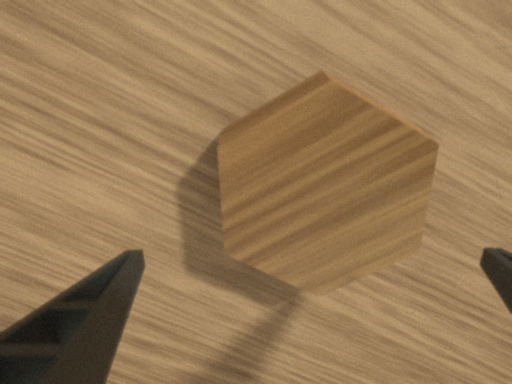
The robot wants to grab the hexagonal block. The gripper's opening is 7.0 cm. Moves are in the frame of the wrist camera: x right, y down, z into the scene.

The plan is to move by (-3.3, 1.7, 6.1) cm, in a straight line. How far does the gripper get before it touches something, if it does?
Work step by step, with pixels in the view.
Path of the gripper's tip: (311, 257) to (196, 275)
Height above the table: 3.9 cm to -0.8 cm
After 3.4 cm, a finger hits the hexagonal block at (366, 261).
Answer: About 3.4 cm

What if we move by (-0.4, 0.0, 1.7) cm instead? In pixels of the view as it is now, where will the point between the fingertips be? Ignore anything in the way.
(288, 246)
